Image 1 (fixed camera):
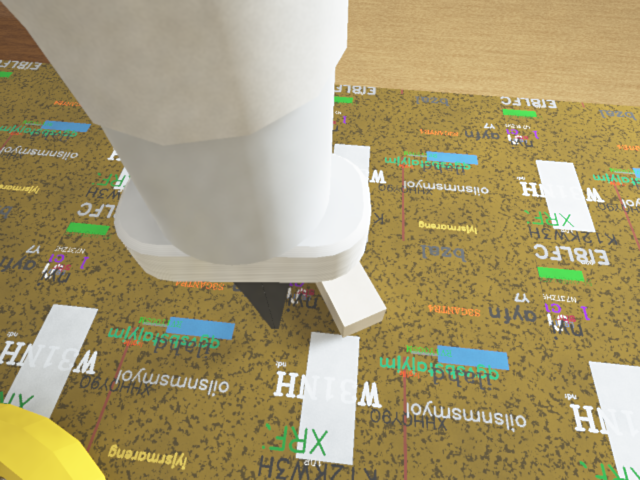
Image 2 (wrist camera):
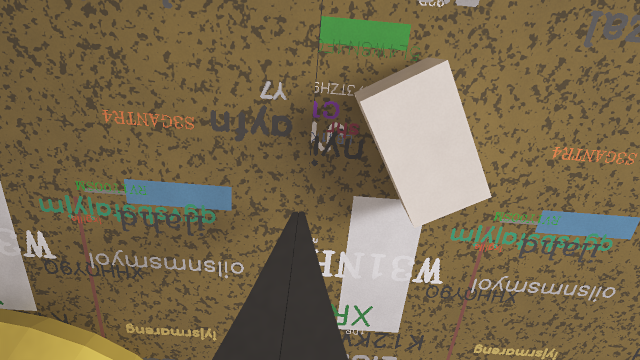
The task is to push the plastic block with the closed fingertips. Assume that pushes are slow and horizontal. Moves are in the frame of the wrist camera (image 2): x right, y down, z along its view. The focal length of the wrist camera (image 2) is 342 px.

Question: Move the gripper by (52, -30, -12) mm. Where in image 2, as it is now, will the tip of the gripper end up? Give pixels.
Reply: (420, 146)

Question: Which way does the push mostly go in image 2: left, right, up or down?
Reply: right

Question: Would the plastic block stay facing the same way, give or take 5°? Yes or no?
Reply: Yes

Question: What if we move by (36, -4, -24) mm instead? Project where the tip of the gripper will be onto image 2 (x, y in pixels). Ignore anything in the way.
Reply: (389, 210)

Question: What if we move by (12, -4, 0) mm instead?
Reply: (324, 206)
